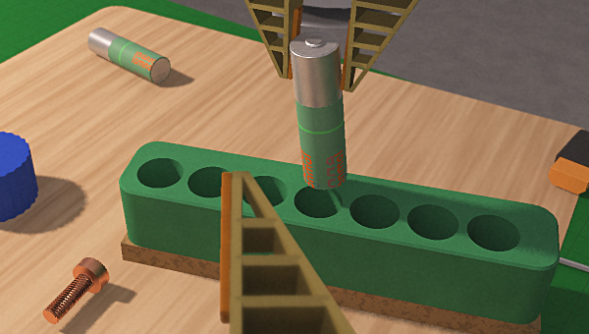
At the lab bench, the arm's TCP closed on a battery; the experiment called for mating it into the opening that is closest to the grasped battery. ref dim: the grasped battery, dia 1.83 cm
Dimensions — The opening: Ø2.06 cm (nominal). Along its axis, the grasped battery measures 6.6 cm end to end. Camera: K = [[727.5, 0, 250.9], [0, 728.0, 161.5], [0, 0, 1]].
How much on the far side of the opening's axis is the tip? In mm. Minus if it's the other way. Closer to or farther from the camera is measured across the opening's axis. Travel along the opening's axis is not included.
7.9

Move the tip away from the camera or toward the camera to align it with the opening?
Toward

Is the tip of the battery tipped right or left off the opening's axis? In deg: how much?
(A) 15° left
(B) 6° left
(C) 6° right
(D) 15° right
C

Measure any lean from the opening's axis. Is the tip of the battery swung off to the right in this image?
Yes.
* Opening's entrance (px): x=318, y=201
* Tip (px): x=325, y=175
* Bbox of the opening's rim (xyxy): [293, 185, 342, 218]
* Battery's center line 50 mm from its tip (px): x=317, y=77
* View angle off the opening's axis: 47°
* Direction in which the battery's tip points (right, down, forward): [0.13, 0.75, 0.65]
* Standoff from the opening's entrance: 7.5 mm
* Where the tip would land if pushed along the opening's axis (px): x=324, y=188
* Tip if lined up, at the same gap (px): x=319, y=187
